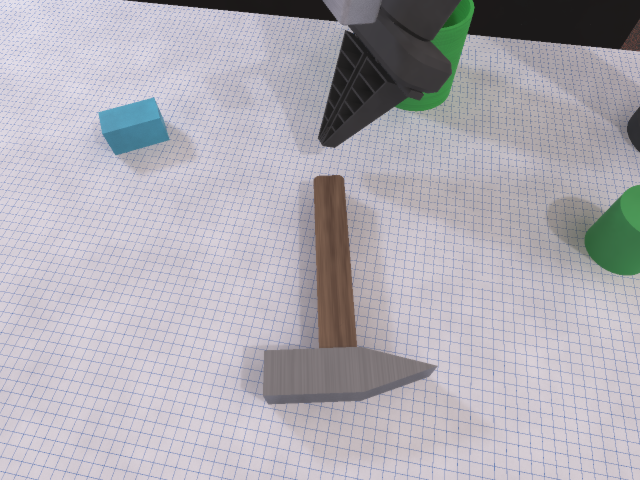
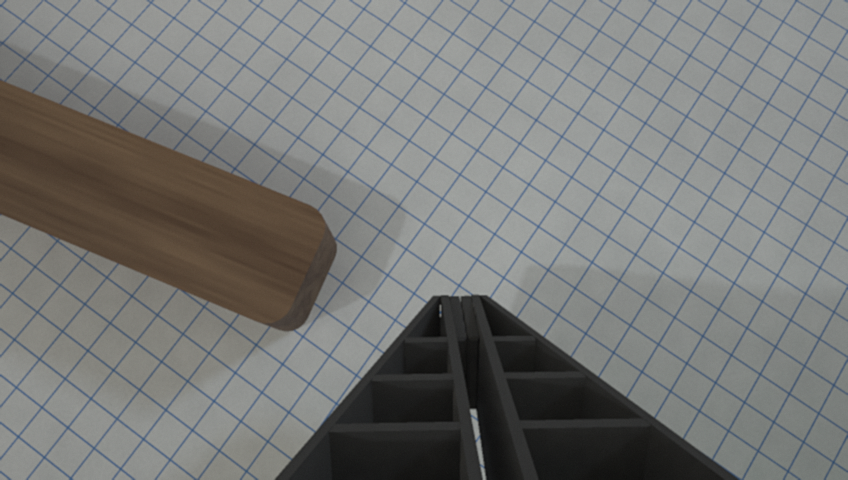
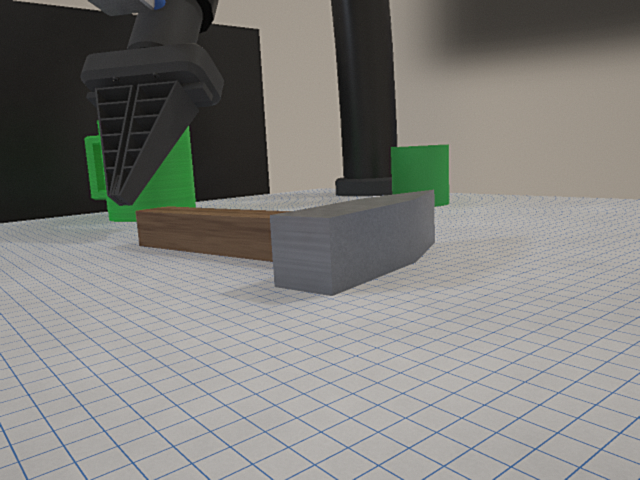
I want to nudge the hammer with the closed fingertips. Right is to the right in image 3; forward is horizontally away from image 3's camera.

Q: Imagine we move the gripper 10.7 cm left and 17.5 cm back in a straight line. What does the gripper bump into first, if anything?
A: Nothing
